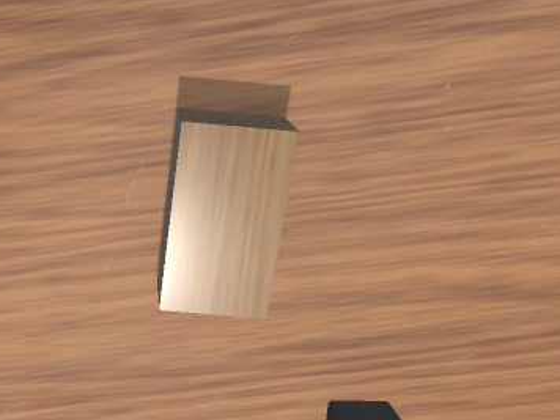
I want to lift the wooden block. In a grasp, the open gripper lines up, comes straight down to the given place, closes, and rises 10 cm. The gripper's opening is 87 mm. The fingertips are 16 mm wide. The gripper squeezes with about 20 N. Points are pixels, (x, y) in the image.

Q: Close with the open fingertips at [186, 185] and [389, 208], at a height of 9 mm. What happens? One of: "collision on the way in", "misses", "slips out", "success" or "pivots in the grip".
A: collision on the way in
